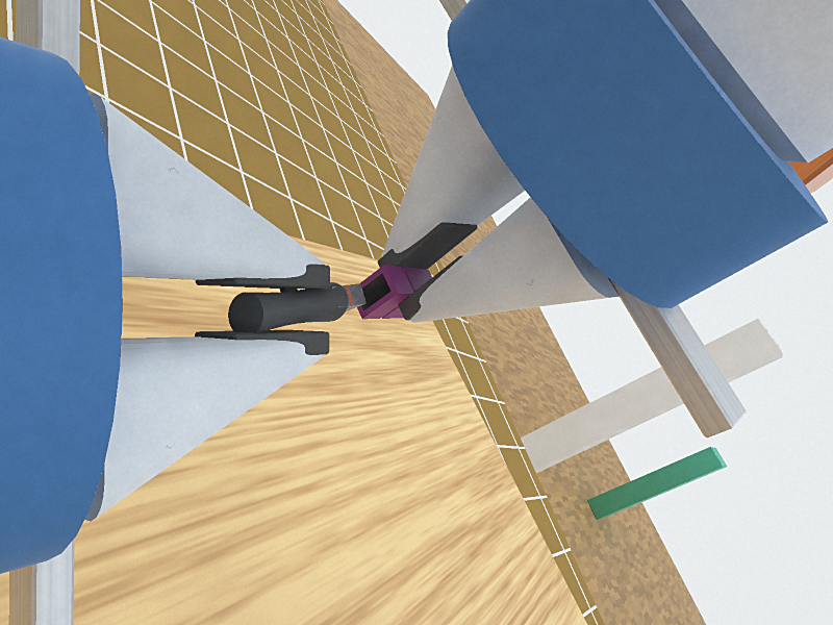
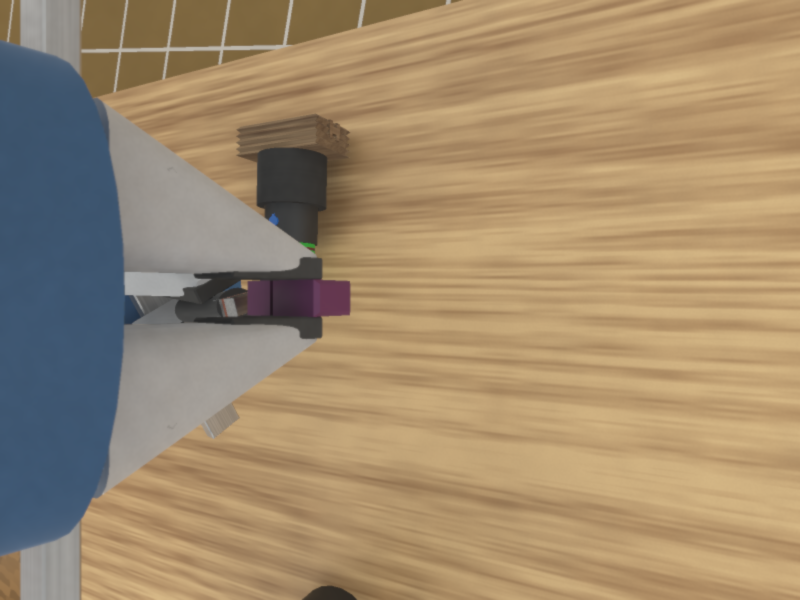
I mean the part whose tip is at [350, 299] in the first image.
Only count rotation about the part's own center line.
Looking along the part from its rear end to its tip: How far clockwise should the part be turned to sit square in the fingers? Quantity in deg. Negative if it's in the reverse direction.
17
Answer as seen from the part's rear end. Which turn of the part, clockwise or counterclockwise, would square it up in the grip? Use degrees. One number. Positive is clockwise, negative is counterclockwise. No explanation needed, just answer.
17
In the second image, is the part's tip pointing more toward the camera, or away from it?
toward
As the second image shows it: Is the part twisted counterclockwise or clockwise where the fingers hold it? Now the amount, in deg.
clockwise, 17 degrees
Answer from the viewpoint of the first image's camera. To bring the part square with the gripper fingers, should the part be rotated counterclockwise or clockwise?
clockwise
